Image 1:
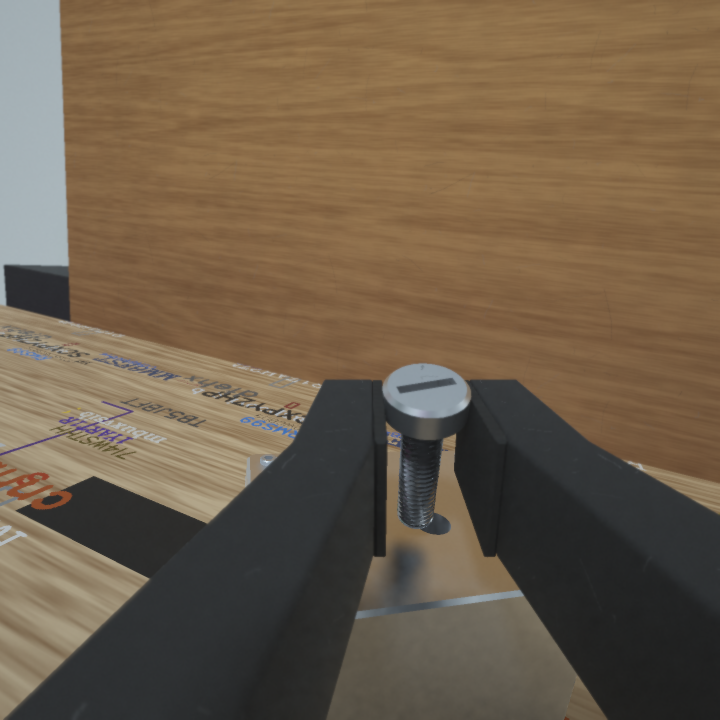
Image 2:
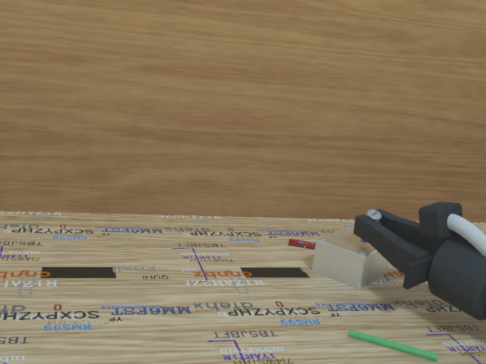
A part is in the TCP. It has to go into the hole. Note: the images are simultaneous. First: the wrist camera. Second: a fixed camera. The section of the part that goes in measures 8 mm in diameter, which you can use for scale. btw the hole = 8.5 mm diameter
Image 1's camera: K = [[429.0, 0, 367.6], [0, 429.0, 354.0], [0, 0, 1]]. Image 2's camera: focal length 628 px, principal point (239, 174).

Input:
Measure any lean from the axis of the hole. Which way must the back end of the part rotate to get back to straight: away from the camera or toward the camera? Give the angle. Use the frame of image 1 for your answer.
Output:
Away from the camera, 20°
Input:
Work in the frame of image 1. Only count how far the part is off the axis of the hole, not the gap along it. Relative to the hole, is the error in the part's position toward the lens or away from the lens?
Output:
Toward the lens
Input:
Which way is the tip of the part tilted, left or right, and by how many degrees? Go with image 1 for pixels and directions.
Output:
Right, 2 degrees
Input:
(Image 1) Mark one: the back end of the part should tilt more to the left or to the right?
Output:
right
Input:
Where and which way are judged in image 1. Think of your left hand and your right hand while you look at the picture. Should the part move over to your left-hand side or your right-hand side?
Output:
It should move over to the right-hand side.
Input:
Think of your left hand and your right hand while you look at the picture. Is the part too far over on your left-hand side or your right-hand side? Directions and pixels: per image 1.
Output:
It's too far over on the left-hand side.
